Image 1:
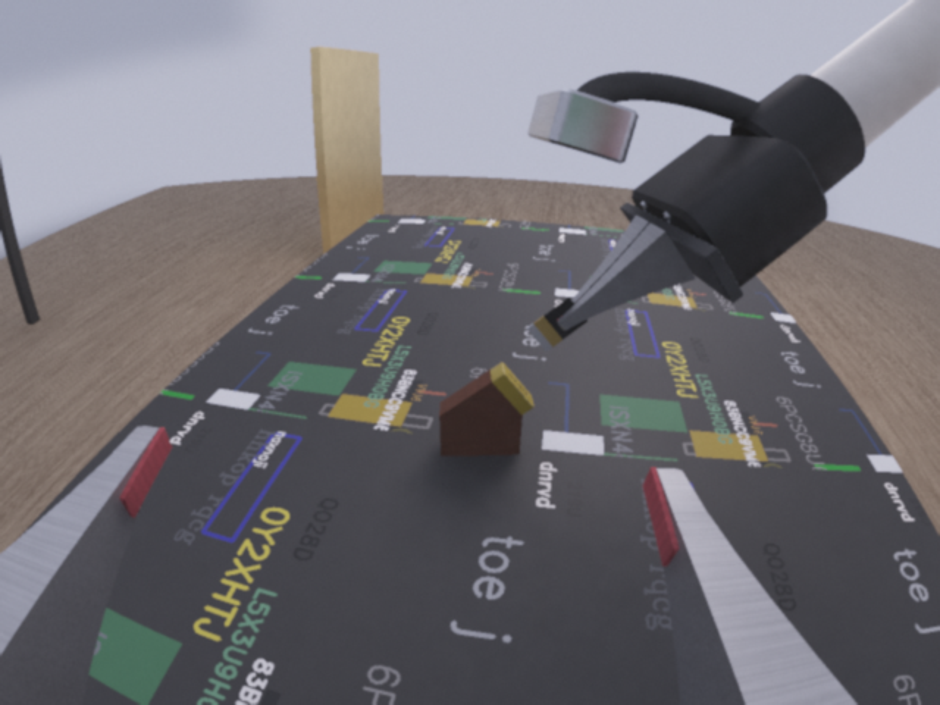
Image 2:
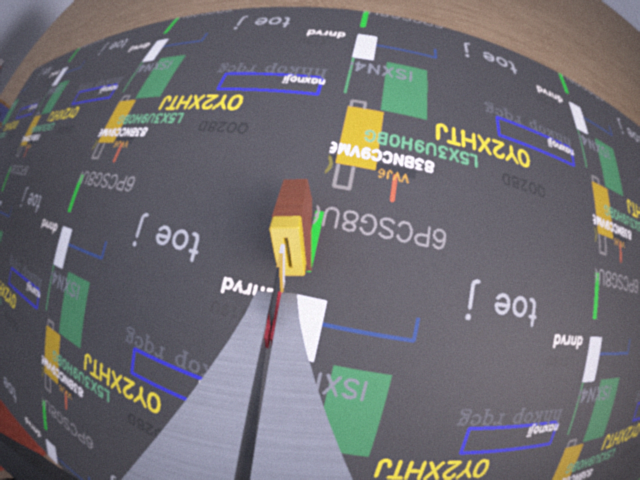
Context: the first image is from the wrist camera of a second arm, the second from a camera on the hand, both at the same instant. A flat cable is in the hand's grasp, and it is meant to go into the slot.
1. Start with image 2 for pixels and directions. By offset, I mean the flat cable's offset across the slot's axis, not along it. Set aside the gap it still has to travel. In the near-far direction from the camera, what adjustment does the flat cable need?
Move it farther from the camera.
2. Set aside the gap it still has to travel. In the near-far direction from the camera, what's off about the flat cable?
It's too near the camera.
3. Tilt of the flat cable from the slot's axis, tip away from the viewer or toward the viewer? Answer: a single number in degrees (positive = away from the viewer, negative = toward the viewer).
2.7
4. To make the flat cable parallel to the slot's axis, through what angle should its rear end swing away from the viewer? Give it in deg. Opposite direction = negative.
2.7
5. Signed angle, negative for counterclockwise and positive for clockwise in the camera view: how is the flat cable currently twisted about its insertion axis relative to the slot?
6.8°
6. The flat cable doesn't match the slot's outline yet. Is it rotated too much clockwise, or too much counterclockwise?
It's rotated too much clockwise.
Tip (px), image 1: [536, 340]
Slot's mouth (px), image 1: [518, 384]
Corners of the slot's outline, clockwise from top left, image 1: [509, 373], [527, 394], [528, 396], [509, 374]
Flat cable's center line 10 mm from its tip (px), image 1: [553, 328]
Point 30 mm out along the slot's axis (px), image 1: [569, 351]
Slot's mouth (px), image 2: [288, 253]
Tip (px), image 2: [283, 264]
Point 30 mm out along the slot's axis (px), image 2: [277, 314]
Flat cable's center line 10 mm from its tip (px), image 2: [278, 286]
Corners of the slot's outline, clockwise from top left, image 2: [283, 238], [287, 237], [292, 268], [288, 268]
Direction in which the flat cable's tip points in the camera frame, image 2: [0.02, -0.59, 0.80]
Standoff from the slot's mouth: 20.5 mm
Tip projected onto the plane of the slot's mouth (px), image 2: [290, 225]
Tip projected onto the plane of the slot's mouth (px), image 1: [502, 363]
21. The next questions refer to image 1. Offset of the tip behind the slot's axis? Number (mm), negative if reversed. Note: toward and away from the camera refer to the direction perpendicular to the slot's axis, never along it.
-4.7
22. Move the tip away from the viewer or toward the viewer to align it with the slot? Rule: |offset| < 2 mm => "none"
Away
